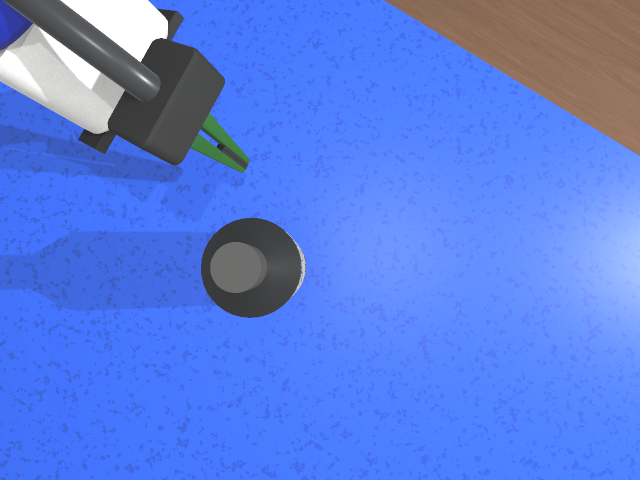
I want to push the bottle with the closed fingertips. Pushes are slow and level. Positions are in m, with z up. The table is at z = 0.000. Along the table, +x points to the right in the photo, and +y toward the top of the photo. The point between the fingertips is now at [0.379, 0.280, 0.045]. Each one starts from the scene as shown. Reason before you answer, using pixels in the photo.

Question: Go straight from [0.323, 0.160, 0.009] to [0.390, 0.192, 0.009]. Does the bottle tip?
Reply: Center of mass: [261, 267]
Path: [188, 303] to [262, 269]
The push is 0.009 m up, and the edge of the base is 0.033 m past the center of mass.
Tipping takes table friction over about 3.7, and most tables have less.
Answer: No.

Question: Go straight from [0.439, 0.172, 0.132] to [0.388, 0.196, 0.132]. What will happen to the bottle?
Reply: Center of mass: [261, 267]
Path: [312, 303] to [227, 262]
The push is 0.132 m up, and the edge of the base is 0.033 m past the center of mass.
Tipping takes table friction over about 0.2, and most tables have more.
Answer: It starts to tip over.

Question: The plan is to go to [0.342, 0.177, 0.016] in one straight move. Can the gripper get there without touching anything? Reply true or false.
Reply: Path of the gripper's tip: [244, 165] to [207, 285]
Height above the table: 0.045 m to 0.016 m
Nothing is in the way.
Answer: true

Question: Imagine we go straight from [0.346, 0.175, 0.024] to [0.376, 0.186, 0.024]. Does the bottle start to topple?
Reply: Center of mass: [261, 267]
Path: [209, 288] to [243, 275]
The push is 0.024 m up, and the edge of the base is 0.033 m past the center of mass.
Tipping takes table friction over about 1.4, and most tables have less.
Answer: No
